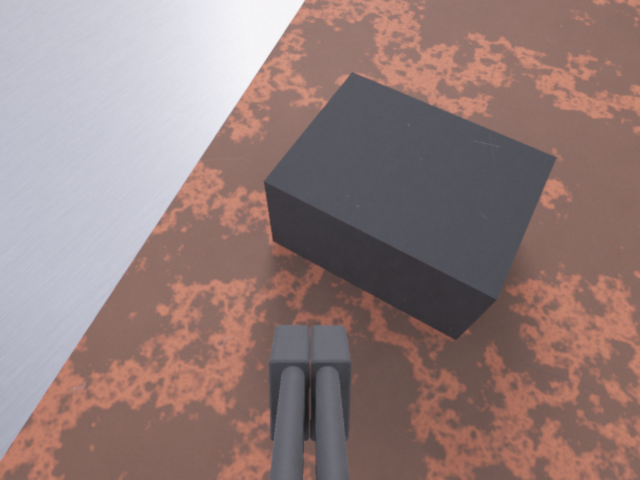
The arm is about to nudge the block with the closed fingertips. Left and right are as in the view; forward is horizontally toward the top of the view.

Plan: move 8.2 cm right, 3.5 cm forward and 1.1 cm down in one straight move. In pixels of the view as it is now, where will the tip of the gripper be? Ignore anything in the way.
[545, 270]

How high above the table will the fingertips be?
2.8 cm

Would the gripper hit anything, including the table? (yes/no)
yes
